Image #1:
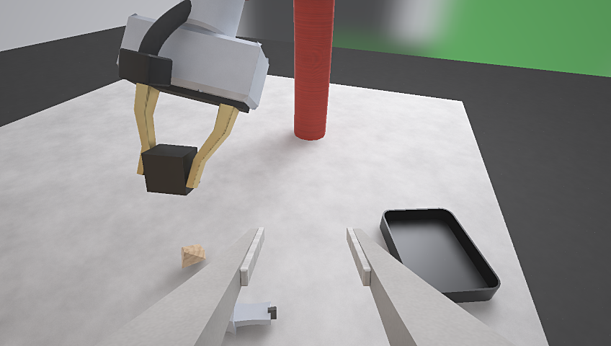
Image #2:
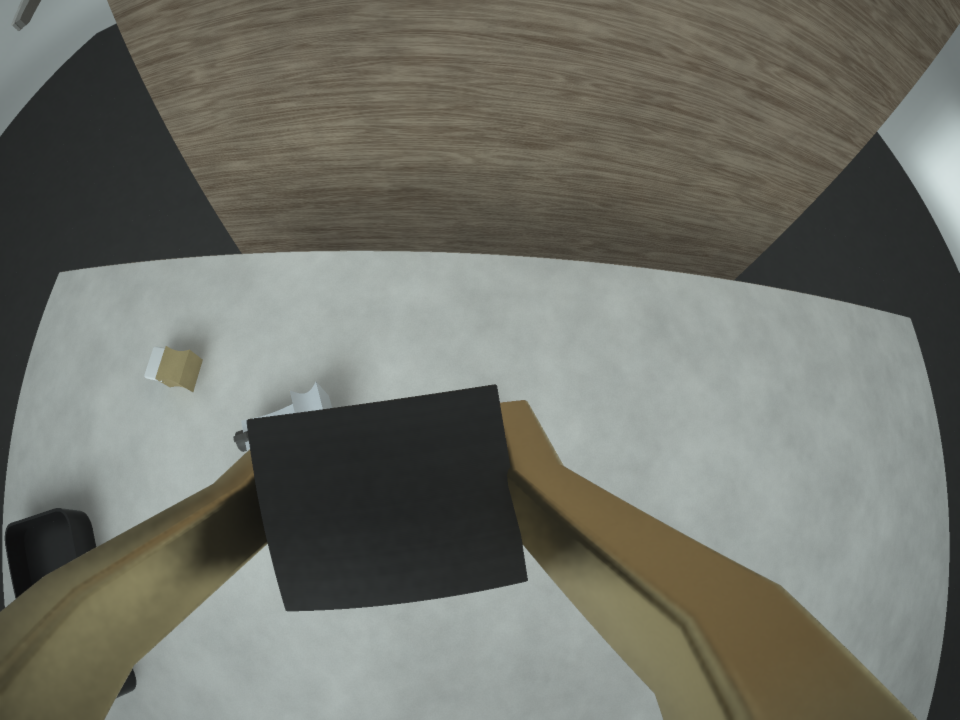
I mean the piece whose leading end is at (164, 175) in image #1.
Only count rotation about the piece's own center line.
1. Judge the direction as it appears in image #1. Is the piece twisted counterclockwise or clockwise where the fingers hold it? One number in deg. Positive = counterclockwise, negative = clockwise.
+8
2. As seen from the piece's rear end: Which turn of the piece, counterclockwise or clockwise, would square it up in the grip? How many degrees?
8° counterclockwise
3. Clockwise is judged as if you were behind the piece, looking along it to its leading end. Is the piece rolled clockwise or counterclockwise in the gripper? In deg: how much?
8° clockwise
